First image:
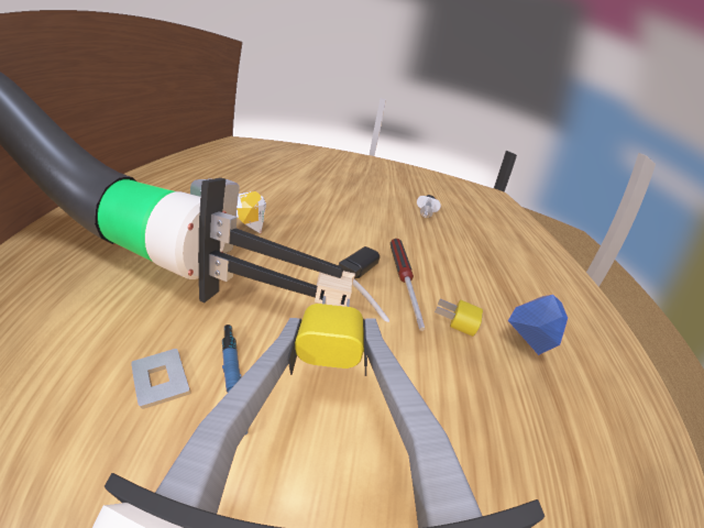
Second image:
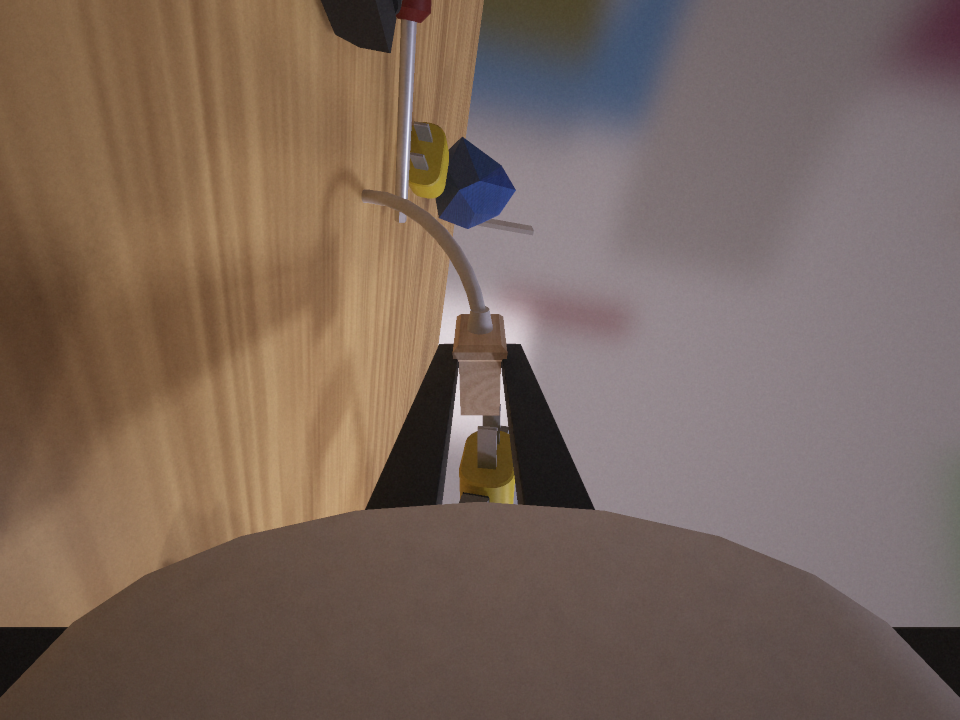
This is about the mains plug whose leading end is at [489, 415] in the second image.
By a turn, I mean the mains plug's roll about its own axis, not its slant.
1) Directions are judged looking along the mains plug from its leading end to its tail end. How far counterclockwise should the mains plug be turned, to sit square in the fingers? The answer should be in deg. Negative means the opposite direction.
-6
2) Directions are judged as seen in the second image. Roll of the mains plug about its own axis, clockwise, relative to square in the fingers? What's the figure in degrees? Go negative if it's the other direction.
-6
